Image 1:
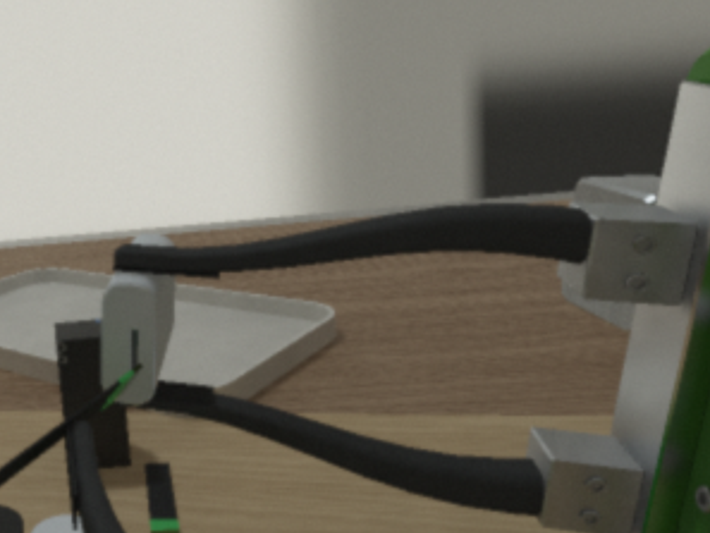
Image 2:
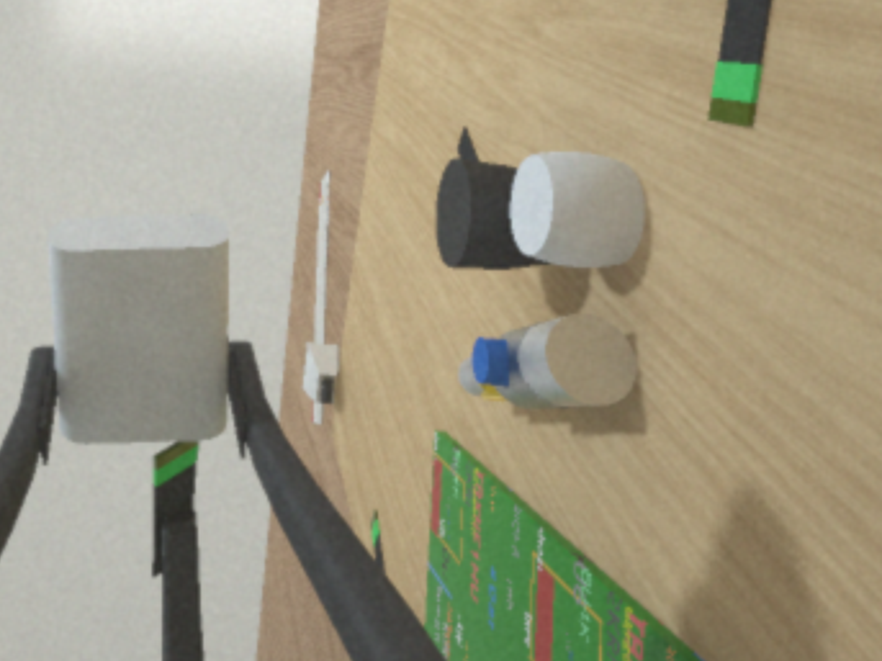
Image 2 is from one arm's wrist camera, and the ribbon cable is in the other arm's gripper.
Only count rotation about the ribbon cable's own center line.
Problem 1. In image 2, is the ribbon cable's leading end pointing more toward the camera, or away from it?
Toward

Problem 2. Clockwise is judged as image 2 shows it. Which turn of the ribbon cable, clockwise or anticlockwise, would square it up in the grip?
Clockwise
